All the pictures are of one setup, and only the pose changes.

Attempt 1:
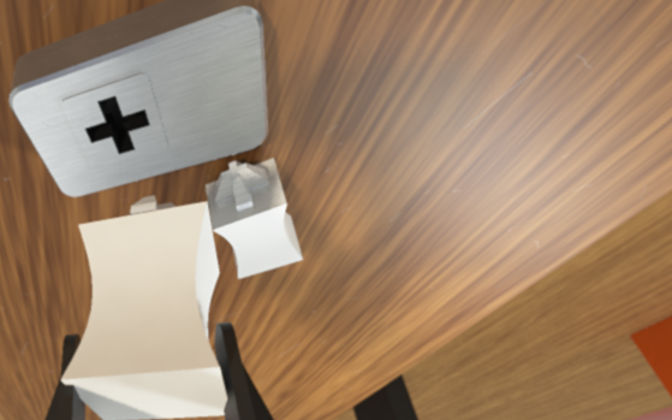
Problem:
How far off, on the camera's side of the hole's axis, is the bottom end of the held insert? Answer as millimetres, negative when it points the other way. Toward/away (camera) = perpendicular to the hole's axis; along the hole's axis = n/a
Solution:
13.5
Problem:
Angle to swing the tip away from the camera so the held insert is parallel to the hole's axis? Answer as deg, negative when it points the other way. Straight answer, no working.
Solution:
1
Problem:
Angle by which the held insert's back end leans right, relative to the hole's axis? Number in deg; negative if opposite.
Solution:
-3
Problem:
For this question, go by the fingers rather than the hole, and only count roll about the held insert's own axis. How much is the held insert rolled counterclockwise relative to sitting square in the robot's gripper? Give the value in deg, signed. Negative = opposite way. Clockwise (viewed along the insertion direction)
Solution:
12

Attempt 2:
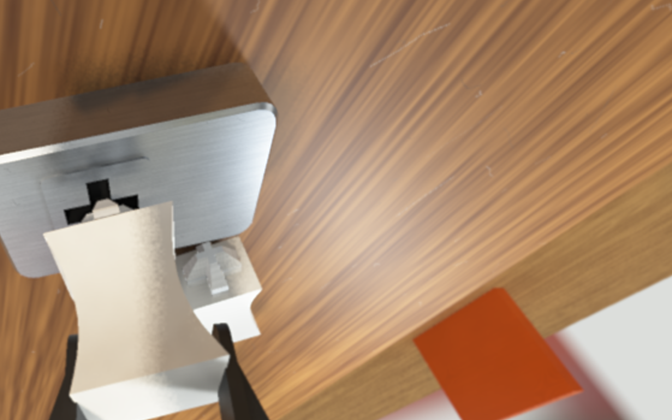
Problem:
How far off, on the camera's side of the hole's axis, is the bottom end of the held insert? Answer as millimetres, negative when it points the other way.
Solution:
9.2
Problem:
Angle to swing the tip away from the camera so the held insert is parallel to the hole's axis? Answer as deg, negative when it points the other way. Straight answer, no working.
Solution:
1
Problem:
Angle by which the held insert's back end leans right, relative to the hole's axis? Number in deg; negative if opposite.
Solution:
1
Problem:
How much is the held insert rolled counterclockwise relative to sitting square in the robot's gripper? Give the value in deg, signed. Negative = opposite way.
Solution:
2

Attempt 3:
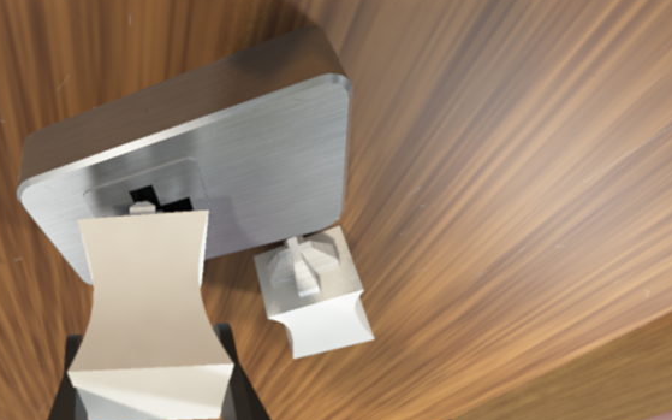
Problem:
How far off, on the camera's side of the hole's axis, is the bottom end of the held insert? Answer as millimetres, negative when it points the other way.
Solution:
1.2
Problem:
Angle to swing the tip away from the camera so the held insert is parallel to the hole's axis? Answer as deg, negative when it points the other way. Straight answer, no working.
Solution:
-3
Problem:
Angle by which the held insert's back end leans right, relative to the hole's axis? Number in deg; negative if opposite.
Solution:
-1
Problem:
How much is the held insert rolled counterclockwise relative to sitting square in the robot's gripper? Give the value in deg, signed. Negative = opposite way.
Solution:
0
